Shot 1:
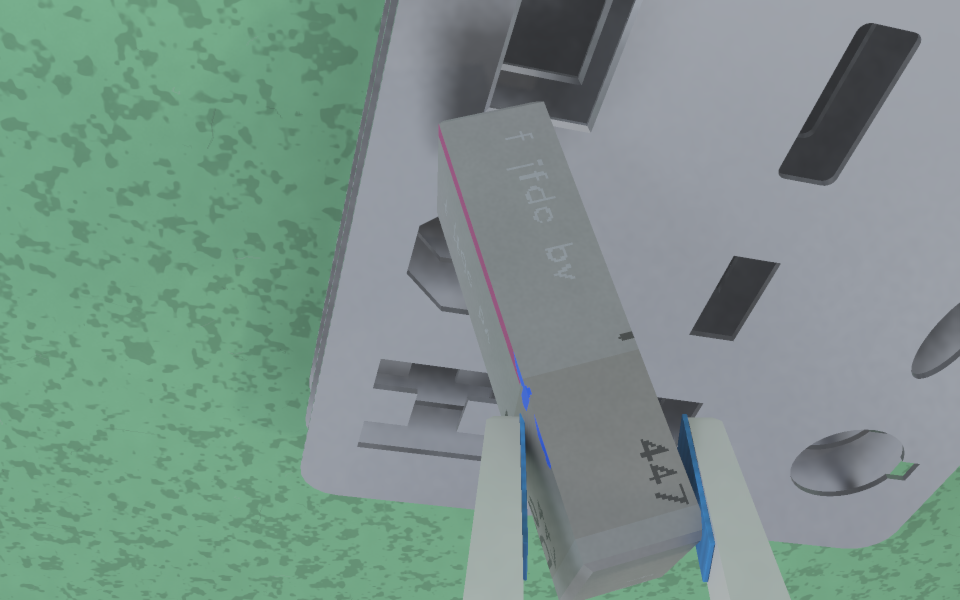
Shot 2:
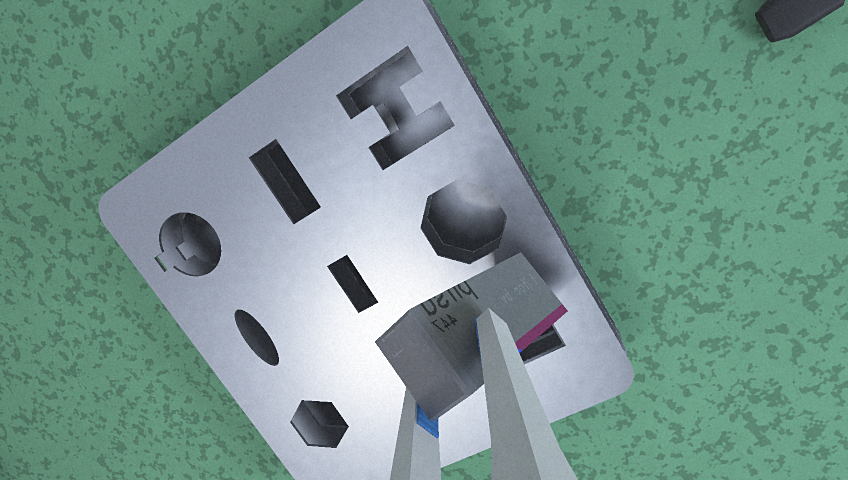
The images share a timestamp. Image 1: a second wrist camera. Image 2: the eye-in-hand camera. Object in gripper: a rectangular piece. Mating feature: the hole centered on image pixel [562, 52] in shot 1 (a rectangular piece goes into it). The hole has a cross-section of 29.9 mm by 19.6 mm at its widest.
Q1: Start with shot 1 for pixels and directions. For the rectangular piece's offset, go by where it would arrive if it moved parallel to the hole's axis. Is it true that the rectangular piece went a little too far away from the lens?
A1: Yes
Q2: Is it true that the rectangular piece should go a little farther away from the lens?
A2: No
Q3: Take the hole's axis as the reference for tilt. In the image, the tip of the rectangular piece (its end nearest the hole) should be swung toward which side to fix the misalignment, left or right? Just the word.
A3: right
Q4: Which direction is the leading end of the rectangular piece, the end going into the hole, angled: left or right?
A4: left
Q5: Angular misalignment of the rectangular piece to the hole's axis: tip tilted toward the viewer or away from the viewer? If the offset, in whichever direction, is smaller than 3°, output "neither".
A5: Toward
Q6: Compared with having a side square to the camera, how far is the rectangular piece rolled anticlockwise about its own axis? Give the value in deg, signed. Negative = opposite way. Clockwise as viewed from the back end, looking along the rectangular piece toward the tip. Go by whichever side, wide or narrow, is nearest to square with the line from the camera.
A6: -14
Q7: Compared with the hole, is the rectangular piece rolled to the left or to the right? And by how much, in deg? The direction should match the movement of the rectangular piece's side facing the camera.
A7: Left, 14°
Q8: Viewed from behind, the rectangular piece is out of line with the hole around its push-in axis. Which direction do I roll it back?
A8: Clockwise
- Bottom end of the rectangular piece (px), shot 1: (485, 154)
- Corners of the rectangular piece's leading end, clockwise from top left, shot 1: (443, 120), (534, 101), (521, 184), (441, 202)
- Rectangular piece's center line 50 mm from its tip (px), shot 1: (571, 404)
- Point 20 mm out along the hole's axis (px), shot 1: (573, 116)
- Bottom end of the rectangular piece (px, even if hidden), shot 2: (528, 293)
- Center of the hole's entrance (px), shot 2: (526, 326)
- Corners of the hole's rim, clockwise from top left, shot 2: (488, 307), (529, 287), (563, 344), (522, 363)
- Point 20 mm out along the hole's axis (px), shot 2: (526, 348)
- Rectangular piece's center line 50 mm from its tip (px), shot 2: (467, 335)
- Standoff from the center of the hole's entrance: 11.6 mm
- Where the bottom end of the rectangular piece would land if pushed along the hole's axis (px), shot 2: (528, 283)
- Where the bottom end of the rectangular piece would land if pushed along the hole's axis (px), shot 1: (482, 117)
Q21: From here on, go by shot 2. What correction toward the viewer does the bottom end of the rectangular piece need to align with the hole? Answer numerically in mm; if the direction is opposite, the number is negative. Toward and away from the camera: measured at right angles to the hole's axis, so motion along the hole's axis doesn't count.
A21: -20.0
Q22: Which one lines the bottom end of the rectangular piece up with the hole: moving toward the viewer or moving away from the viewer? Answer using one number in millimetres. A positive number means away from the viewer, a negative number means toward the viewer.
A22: +20.0
